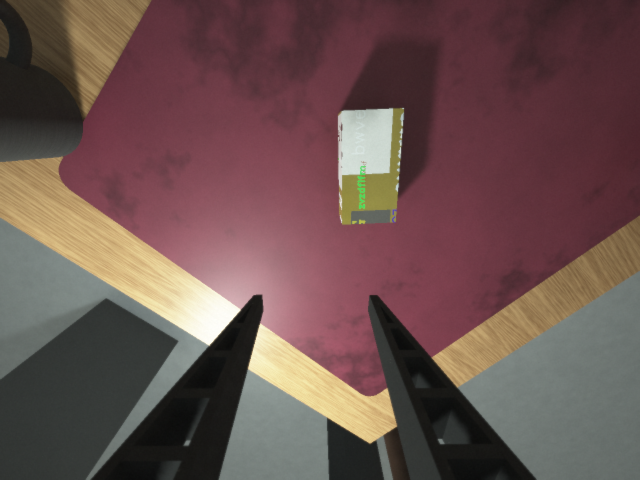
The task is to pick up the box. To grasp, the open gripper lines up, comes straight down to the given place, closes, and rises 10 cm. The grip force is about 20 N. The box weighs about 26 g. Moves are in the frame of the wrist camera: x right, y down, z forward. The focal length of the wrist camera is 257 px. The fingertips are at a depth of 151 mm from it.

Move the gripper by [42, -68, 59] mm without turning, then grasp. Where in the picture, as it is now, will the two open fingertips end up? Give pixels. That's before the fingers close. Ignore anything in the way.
[330, 201] and [405, 202]

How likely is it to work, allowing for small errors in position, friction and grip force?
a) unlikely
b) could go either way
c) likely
c
